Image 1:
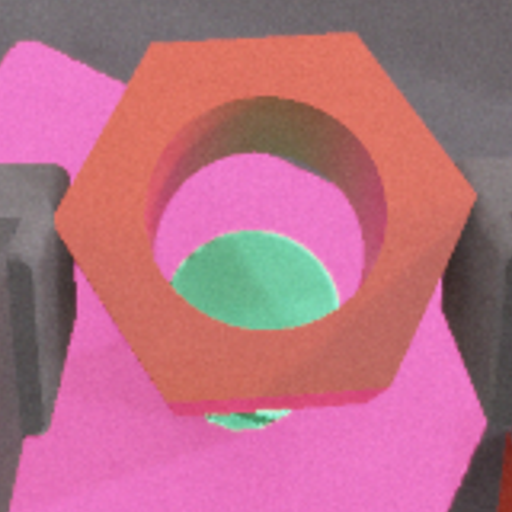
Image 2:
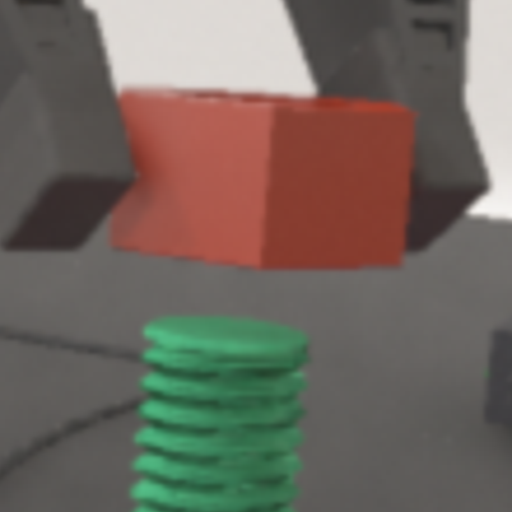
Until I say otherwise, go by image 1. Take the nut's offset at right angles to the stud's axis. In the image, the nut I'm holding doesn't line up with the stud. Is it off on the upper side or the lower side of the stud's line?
upper
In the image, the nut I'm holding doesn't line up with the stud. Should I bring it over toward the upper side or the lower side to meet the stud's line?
lower
